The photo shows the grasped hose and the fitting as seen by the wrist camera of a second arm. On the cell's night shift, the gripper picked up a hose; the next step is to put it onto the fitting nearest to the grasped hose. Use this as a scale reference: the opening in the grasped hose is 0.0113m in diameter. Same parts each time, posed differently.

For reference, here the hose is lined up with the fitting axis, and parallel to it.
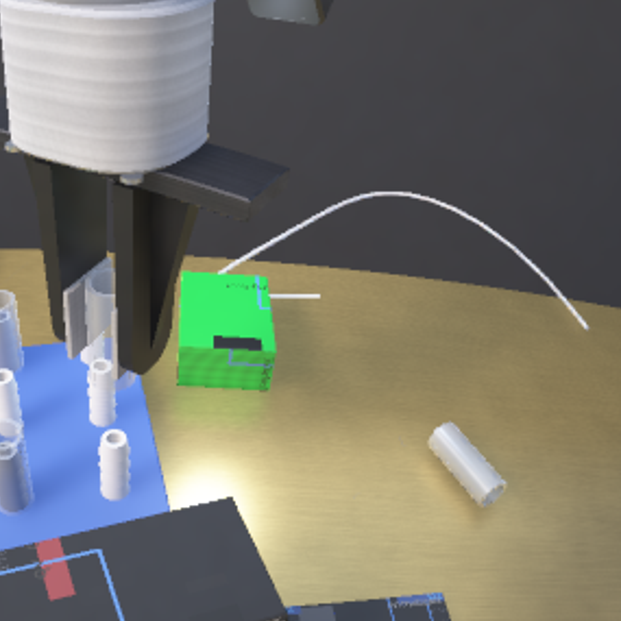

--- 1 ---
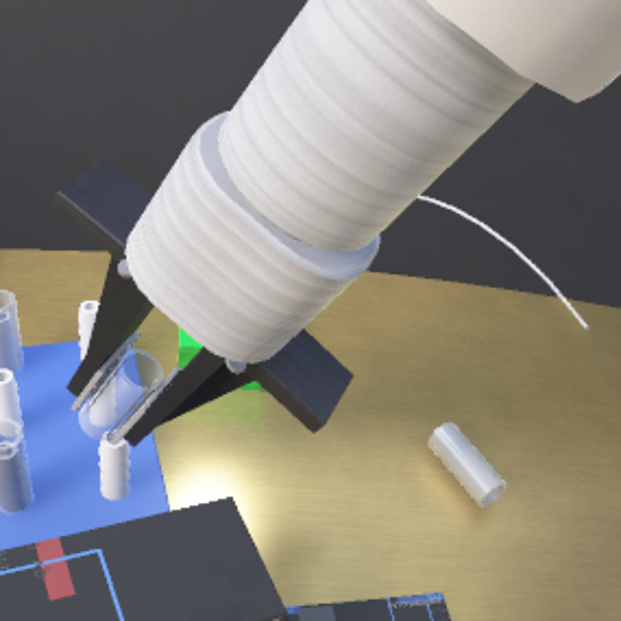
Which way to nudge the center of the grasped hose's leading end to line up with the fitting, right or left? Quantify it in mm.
right, 4.9 mm

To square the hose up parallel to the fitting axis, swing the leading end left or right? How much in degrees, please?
right, 22°
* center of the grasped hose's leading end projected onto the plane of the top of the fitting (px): (99, 435)

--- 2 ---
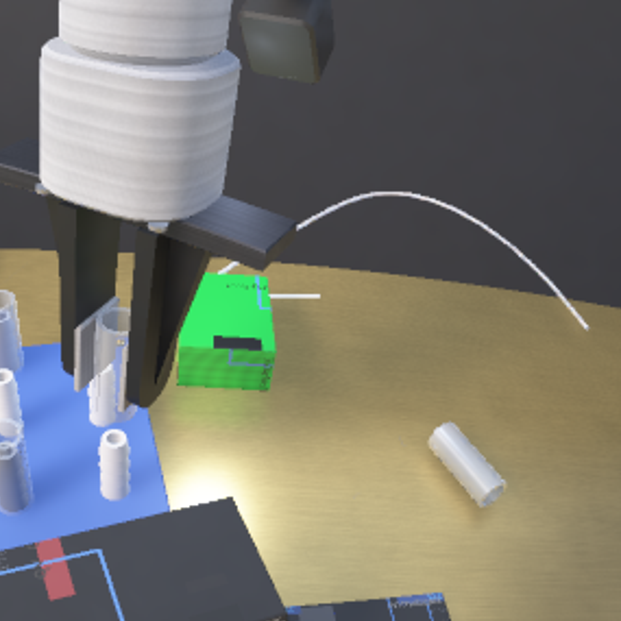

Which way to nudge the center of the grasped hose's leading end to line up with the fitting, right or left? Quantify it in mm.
left, 0.2 mm

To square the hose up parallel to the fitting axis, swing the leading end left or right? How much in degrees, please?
right, 4°
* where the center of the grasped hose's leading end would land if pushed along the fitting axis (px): (114, 434)

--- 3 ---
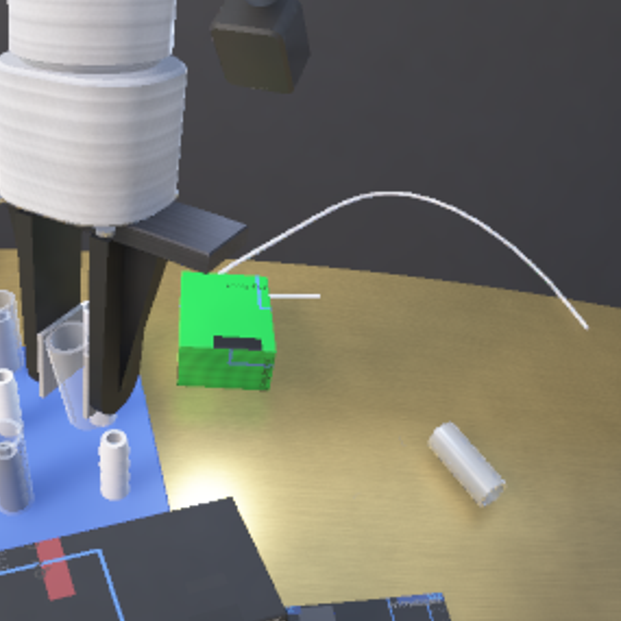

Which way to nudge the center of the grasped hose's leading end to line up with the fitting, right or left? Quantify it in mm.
right, 7.8 mm

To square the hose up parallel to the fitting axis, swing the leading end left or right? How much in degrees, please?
left, 8°
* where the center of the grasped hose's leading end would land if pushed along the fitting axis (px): (91, 432)

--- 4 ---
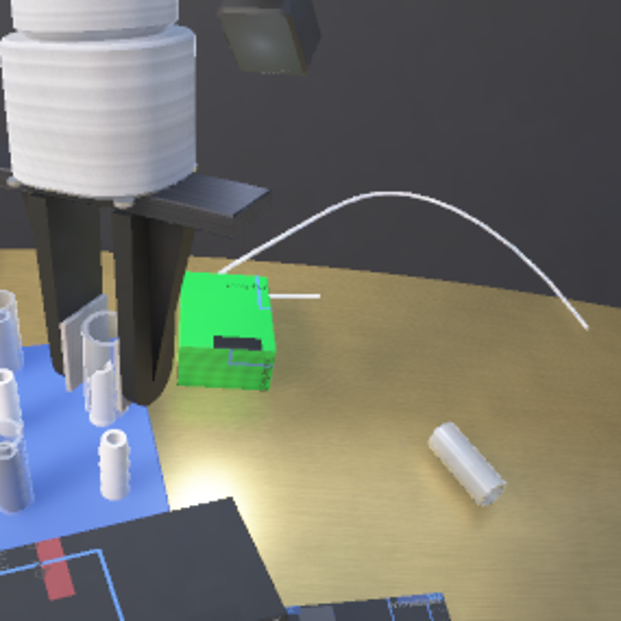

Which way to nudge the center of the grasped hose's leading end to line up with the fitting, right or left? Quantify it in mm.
right, 2.1 mm

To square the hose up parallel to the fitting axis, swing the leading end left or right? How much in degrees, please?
right, 1°
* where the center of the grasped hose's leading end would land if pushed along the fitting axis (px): (107, 436)

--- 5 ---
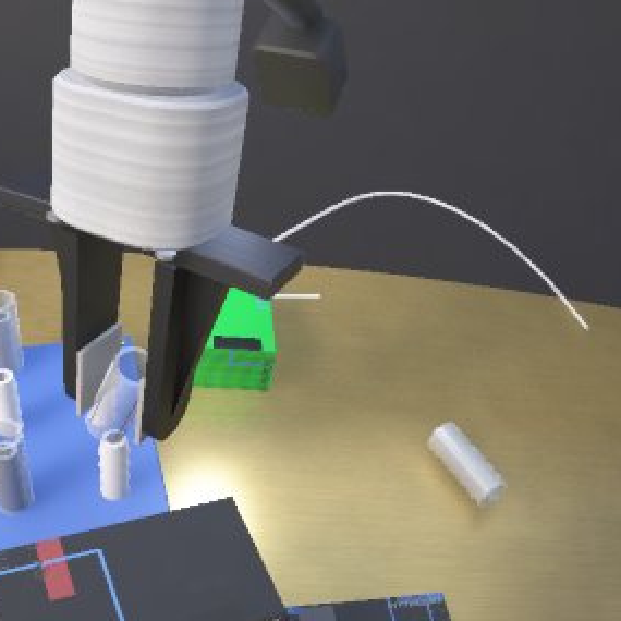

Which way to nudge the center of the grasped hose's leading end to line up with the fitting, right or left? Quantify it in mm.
right, 2.4 mm

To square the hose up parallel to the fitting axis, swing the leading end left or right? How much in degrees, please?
right, 15°
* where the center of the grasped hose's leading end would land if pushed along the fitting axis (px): (107, 434)

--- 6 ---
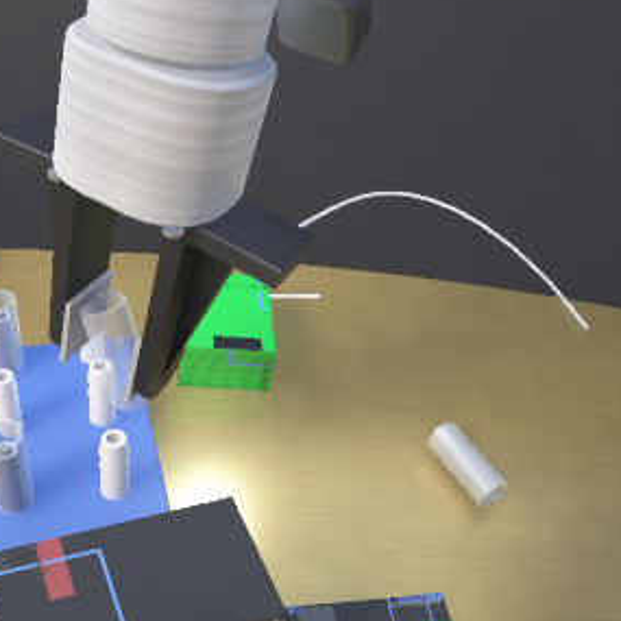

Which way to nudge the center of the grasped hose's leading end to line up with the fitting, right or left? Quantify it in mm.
left, 6.7 mm

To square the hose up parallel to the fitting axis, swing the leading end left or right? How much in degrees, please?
left, 15°
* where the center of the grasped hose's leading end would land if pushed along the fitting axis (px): (133, 436)

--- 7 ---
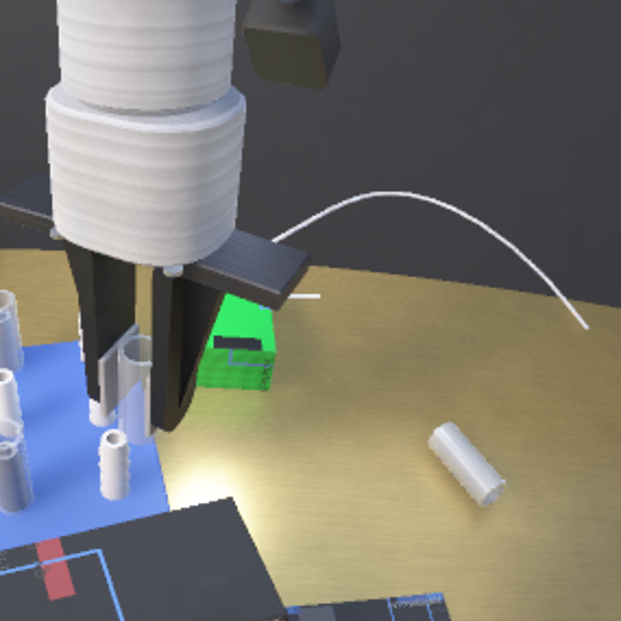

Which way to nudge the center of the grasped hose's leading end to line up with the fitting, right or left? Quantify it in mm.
left, 9.1 mm

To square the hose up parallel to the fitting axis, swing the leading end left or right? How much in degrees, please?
0°
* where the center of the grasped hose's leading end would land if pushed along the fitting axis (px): (140, 435)
